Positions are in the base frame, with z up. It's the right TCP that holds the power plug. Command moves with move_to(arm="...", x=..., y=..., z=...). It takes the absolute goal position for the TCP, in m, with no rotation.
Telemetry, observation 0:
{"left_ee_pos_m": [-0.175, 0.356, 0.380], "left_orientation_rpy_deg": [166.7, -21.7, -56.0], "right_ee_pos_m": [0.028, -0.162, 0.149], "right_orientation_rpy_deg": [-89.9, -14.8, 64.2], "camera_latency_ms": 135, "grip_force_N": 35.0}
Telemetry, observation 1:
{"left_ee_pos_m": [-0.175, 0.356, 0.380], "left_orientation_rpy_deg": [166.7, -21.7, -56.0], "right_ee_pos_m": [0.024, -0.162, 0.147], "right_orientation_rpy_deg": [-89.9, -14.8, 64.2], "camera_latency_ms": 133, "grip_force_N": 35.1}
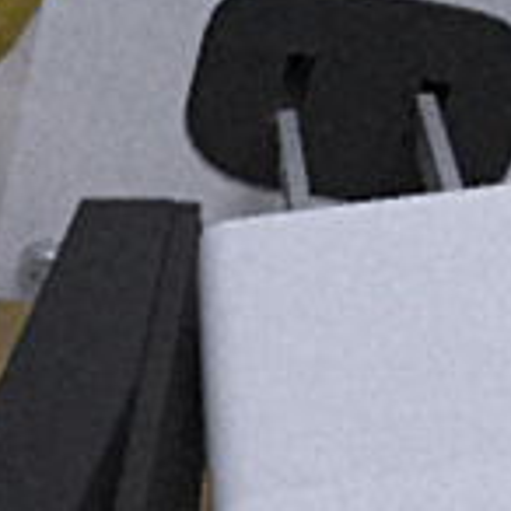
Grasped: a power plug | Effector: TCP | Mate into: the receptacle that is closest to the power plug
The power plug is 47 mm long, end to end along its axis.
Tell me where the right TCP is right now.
[0.024, -0.162, 0.147]
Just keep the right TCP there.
move_to(arm="right", x=0.024, y=-0.162, z=0.147)
